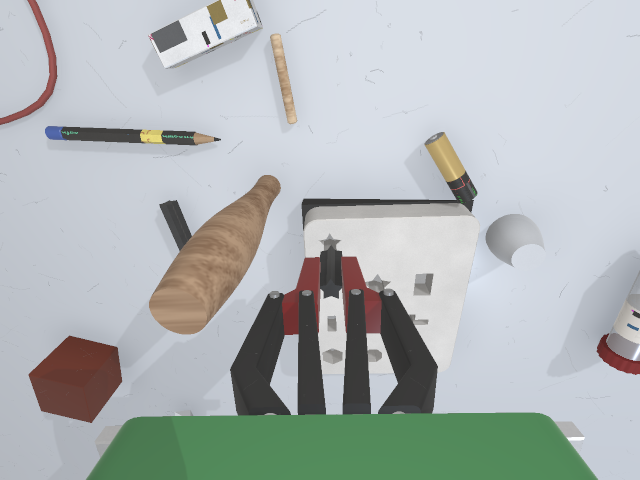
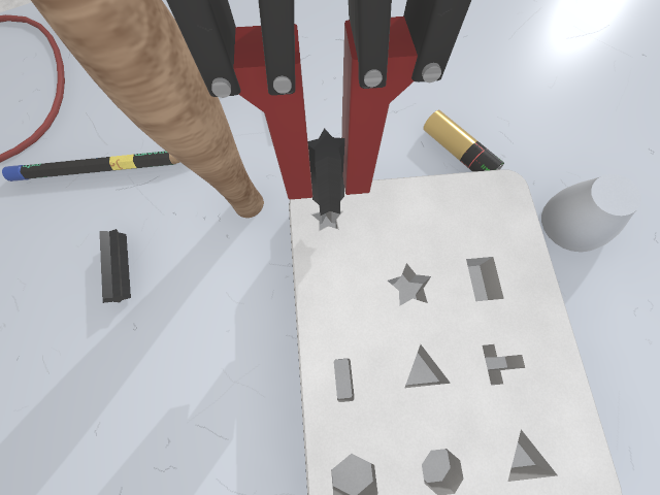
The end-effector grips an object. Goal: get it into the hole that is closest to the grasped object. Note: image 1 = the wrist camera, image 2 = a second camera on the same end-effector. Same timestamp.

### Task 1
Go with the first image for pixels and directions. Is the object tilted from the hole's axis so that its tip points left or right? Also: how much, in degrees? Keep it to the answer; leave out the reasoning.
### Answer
1° right

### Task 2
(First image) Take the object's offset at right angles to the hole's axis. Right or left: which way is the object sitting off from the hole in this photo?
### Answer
right

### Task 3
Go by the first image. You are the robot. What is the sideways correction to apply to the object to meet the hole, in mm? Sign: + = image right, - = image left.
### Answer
-1 mm

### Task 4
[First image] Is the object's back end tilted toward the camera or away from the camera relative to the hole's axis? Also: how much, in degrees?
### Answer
2° toward

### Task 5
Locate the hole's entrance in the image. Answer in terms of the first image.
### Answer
(329, 243)

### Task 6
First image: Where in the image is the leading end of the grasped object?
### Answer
(331, 254)

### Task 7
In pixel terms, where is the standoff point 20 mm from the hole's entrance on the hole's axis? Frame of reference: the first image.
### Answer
(330, 258)

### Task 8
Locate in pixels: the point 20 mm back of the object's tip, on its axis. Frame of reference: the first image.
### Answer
(331, 270)

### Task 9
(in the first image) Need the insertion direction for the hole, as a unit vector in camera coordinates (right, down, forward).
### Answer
[0.01, -0.49, 0.87]

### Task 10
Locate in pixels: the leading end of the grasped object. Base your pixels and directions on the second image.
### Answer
(328, 202)

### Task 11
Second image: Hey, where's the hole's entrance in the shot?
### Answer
(327, 217)

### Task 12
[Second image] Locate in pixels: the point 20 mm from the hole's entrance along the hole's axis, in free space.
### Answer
(327, 199)

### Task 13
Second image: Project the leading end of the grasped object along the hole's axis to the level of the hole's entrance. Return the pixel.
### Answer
(328, 216)

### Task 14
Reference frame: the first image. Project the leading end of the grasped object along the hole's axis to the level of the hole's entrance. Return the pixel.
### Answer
(331, 243)

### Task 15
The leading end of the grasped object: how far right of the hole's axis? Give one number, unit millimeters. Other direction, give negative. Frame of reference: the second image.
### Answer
1
